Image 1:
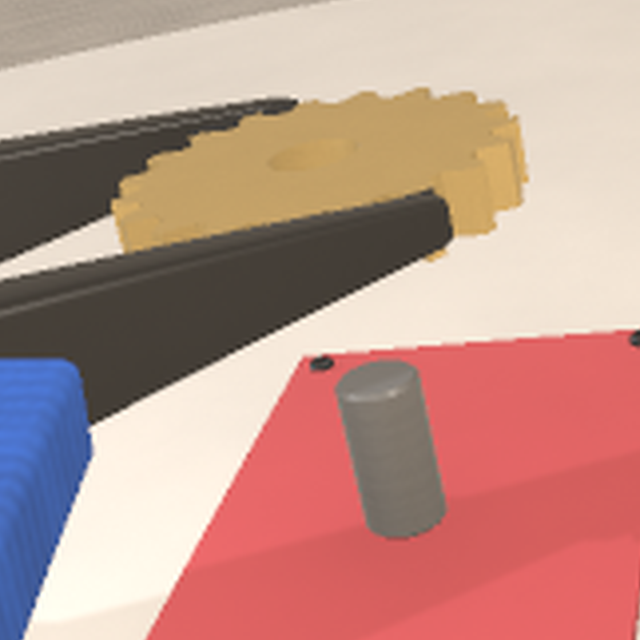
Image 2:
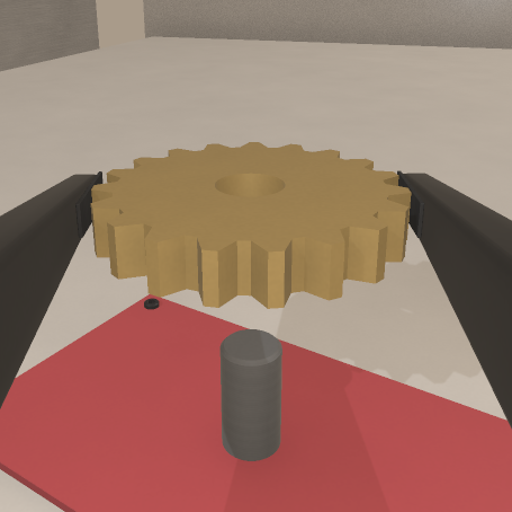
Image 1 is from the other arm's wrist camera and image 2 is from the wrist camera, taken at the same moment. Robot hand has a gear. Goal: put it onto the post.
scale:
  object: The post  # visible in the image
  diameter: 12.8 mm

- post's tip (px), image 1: [376, 376]
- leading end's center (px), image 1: [325, 215]
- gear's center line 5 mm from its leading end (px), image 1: [318, 182]
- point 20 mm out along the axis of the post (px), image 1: [349, 252]
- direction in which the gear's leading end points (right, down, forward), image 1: [0.15, 0.87, 0.46]
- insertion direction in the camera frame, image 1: [0.15, 0.87, 0.46]
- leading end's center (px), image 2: [250, 230]
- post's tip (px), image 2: [251, 344]
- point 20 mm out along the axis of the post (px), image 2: [250, 256]
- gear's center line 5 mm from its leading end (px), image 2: [249, 205]
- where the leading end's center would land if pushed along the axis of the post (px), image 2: [250, 350]
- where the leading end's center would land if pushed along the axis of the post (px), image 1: [362, 381]
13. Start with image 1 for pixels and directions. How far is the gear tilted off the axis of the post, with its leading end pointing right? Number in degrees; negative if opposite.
0
